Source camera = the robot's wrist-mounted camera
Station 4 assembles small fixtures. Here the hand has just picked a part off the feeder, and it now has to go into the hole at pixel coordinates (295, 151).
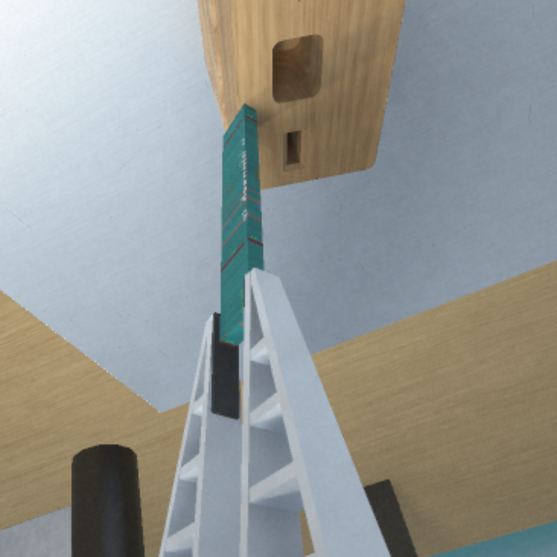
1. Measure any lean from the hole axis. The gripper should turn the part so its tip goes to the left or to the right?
So the tip goes to the left.
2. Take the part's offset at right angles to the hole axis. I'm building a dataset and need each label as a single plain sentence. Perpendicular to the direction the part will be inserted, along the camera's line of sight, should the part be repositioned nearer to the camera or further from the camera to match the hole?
It should be repositioned further from the camera.
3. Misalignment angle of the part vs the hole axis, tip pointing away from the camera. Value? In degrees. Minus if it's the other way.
+8
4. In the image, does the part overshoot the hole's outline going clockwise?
Yes.
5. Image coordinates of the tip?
[239, 123]
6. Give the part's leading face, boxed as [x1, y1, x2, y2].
[222, 103, 256, 142]
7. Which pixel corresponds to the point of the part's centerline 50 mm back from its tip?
[240, 224]
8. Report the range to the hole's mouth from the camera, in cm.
22.3 cm
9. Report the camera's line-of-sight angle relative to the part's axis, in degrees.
34°
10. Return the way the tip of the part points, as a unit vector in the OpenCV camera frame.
[0.01, -0.80, 0.60]
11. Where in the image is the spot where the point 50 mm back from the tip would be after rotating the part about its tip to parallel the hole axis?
[270, 231]
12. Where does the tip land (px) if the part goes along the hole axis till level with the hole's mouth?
[238, 121]
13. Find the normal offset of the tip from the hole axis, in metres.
0.027 m
